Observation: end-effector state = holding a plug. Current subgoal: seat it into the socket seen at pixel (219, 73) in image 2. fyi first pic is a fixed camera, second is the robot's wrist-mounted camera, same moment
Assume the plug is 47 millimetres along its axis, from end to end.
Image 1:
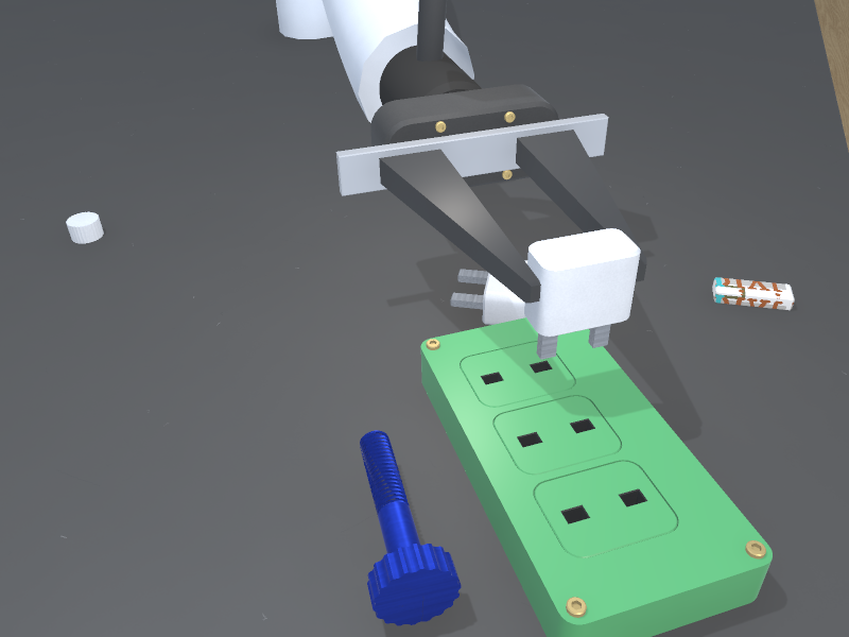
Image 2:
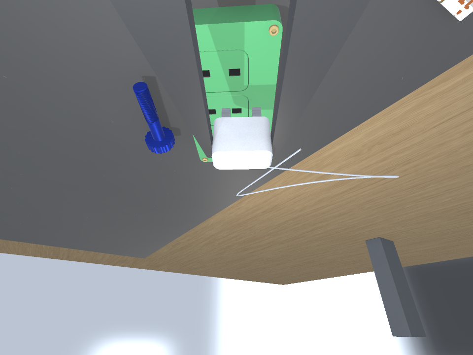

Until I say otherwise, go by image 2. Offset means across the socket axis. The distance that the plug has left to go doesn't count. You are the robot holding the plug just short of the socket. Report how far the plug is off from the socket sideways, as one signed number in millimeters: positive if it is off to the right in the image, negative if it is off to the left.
+16 mm

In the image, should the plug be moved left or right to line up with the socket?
Left

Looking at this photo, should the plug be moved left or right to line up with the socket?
It should be moved left.

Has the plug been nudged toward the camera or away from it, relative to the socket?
Away from it

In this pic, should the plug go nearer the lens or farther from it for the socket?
Nearer

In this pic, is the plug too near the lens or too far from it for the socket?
Too far
